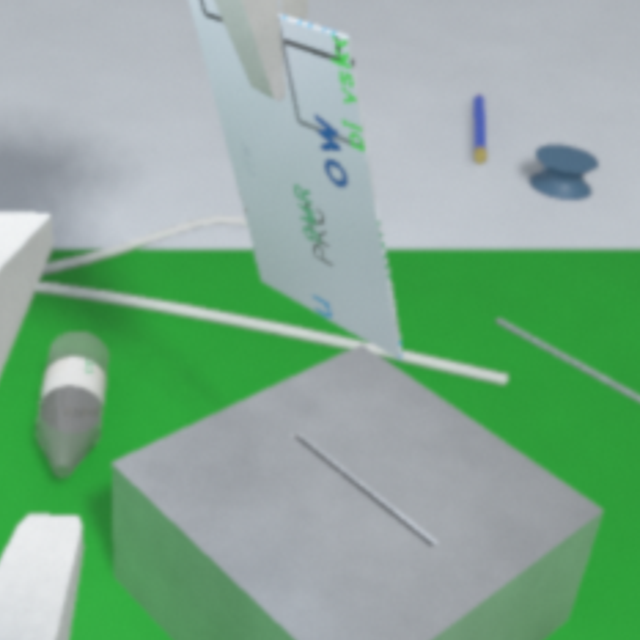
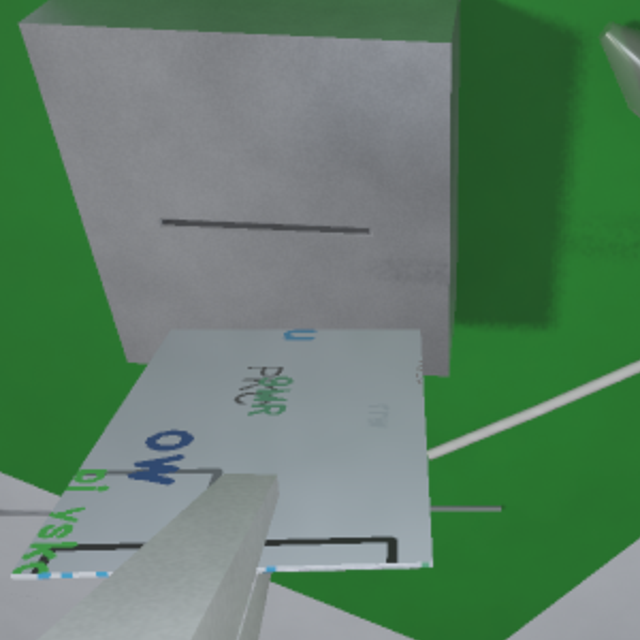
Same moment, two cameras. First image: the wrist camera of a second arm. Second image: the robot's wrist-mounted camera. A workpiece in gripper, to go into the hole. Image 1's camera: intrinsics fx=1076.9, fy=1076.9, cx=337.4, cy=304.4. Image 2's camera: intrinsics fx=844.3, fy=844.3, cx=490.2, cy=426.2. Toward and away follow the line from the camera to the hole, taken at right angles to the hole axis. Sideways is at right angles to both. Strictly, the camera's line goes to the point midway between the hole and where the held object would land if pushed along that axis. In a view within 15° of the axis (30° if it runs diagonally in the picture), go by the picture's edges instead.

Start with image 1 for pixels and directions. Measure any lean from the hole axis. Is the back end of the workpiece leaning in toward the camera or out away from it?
toward
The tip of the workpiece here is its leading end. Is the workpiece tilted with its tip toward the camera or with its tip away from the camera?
It's tilted 7° with its tip away from the camera.
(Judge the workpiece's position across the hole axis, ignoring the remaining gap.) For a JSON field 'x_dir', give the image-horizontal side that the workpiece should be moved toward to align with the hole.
right
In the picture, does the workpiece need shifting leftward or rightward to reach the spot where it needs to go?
It needs shifting rightward.
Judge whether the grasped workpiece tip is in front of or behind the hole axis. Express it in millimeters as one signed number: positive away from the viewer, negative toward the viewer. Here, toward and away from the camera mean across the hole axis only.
10.1
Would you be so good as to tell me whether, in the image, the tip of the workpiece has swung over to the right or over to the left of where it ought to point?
It has swung 14° over to the right.
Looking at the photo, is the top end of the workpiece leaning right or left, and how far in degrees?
Left, 14°
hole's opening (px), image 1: (360, 486)
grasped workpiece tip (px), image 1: (328, 317)
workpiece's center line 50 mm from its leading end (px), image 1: (292, 154)
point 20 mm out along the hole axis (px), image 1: (369, 430)
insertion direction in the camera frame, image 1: [-0.10, 0.83, 0.55]
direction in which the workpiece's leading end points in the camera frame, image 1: [0.16, 0.77, 0.62]
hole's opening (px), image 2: (265, 227)
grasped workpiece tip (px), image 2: (297, 330)
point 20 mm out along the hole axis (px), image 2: (248, 268)
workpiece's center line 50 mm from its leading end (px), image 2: (265, 439)
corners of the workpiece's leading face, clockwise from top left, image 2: (177, 329), (414, 328), (414, 332), (178, 332)
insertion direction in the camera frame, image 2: [0.02, -0.68, 0.74]
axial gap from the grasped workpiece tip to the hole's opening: 47.5 mm
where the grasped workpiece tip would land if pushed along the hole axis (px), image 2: (331, 223)
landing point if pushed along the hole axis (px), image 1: (312, 455)
